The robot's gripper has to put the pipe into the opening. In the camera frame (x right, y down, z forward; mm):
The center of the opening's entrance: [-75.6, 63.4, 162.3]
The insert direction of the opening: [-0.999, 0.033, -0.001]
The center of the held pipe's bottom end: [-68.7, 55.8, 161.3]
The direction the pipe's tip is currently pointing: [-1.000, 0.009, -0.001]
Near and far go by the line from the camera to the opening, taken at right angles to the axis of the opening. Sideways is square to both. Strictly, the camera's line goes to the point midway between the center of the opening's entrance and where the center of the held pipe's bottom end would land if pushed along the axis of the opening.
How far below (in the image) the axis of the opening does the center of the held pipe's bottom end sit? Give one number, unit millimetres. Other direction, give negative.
-6.6
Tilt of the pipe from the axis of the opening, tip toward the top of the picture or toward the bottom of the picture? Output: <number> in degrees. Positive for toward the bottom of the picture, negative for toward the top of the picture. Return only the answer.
-1
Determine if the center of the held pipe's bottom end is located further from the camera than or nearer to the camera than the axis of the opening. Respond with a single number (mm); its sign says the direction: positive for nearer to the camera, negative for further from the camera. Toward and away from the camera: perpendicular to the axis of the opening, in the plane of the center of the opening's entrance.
3.3
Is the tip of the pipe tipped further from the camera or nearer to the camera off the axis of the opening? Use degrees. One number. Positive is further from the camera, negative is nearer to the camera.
0
